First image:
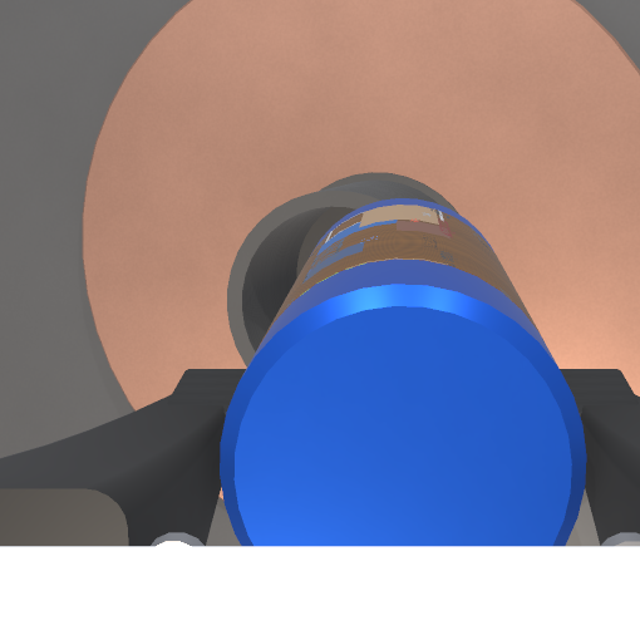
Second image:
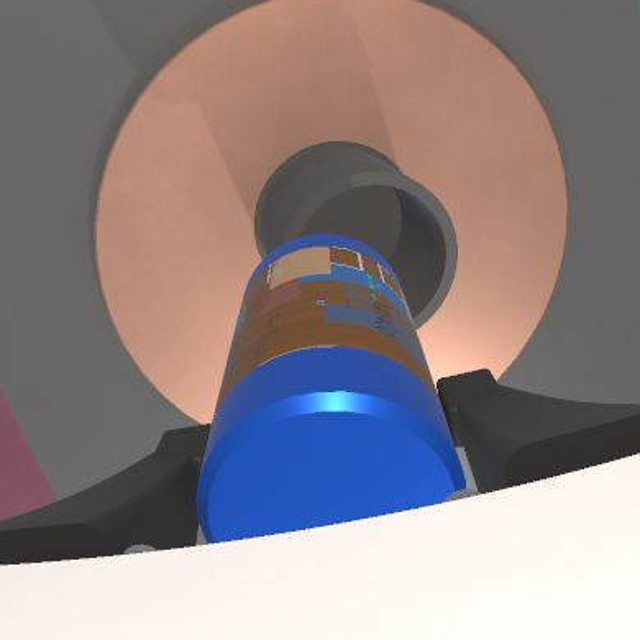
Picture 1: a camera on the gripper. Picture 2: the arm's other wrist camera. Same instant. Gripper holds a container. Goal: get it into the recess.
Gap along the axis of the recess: 12.1 mm
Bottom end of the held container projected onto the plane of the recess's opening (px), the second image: (314, 294)
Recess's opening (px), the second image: (371, 262)

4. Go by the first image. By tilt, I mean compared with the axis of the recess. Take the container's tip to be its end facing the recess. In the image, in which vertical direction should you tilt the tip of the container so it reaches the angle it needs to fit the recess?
Down

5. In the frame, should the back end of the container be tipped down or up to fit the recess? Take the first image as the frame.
up
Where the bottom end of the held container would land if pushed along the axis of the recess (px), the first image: (413, 288)
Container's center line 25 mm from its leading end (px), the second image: (325, 349)
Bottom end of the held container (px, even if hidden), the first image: (403, 298)

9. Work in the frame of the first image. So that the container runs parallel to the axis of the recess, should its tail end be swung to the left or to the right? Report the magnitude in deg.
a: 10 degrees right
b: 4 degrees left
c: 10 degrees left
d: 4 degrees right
c

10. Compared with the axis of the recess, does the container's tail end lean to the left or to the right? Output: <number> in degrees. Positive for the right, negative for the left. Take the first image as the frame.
+10

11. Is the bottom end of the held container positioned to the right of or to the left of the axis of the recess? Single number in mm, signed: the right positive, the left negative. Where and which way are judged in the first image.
+17.1

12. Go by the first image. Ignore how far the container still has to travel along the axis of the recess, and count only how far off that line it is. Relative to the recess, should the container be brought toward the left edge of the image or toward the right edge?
It should be brought toward the left edge.
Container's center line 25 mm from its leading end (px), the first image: (403, 329)
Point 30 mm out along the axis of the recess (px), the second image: (404, 300)

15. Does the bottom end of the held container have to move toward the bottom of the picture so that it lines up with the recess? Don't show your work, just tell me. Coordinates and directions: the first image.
Yes

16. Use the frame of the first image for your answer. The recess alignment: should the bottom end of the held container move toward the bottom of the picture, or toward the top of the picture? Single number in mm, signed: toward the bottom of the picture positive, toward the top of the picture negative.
+4.3
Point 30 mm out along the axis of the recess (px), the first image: (296, 335)
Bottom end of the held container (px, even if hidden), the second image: (323, 309)
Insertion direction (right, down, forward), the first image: [0.18, -0.04, 0.98]
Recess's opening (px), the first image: (336, 305)
